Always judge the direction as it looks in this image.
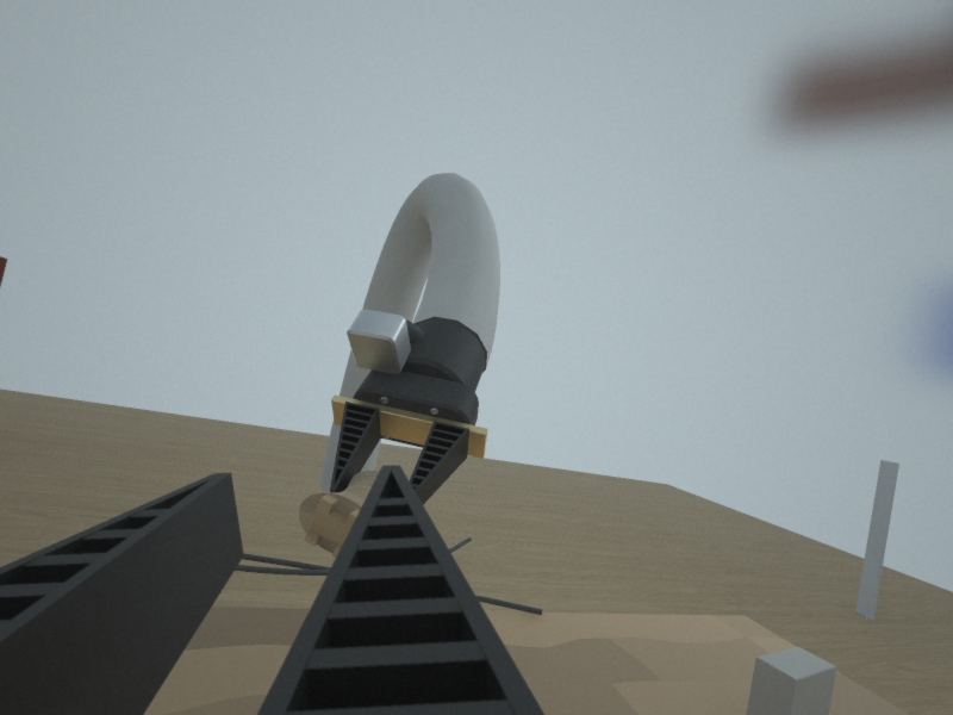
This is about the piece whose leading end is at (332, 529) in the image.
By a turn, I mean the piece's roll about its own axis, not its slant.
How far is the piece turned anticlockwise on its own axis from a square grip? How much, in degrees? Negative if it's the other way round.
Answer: -12
